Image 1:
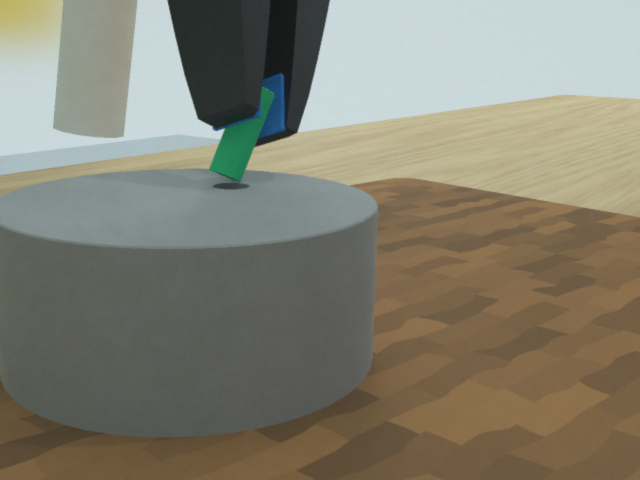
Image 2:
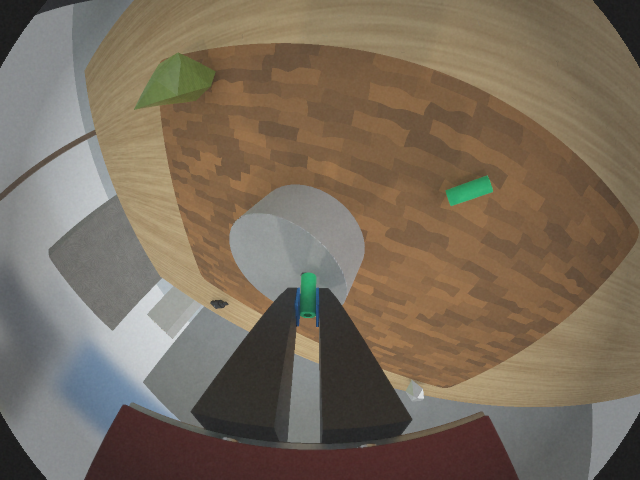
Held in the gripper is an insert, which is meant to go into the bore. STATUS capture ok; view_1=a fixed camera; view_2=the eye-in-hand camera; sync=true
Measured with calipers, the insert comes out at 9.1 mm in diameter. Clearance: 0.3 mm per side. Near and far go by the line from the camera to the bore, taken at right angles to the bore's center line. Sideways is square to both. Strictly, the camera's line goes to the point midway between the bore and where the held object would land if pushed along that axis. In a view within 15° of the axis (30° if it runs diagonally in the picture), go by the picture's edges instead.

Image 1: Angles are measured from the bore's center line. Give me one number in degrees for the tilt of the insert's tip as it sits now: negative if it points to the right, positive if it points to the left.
+22°
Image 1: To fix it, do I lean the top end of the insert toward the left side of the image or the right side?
Left side
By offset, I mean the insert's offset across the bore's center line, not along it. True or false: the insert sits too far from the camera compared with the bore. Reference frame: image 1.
True
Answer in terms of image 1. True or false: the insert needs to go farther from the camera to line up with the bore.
False
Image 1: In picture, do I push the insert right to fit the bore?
Yes
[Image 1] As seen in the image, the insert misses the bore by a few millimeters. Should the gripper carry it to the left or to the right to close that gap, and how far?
To the right, 2 mm
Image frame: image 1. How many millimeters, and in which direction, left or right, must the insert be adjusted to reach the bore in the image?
2 mm, right
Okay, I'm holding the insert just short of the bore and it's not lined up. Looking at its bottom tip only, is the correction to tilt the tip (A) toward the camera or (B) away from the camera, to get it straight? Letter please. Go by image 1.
B
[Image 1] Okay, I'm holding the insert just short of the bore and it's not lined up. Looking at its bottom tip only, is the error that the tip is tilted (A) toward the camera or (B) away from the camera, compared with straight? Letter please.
A
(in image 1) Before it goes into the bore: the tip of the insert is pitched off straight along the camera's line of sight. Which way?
Toward the lens
